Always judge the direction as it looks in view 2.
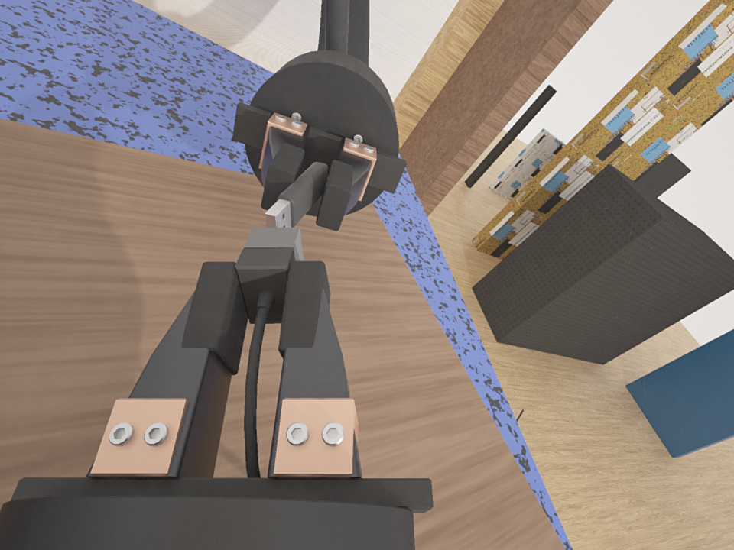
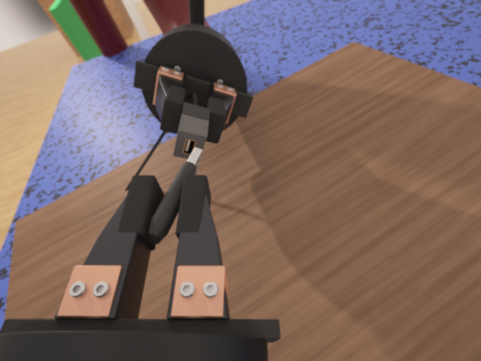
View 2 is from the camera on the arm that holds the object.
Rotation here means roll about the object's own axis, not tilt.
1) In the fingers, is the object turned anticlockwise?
No
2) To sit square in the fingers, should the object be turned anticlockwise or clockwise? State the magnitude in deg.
Anticlockwise, 15°
